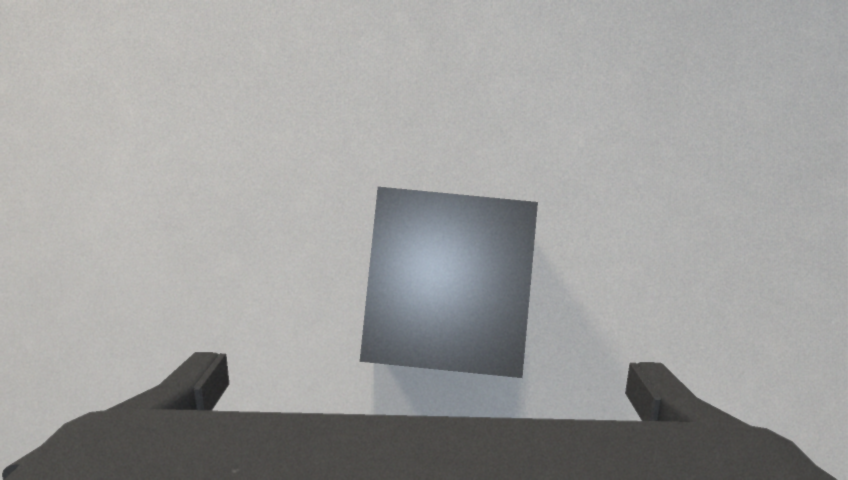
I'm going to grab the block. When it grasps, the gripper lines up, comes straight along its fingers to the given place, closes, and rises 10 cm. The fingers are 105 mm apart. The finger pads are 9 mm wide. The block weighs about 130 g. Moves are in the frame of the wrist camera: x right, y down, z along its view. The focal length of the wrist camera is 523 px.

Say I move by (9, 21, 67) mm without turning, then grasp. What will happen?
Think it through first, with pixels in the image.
Open fingertips: (315, 380) and (583, 386)
Their height above the table: 15 mm
Way in: clear.
Between the pads: nothing. They close 5 mm to the side of it.
Answer: The fingers miss it, and close on air.
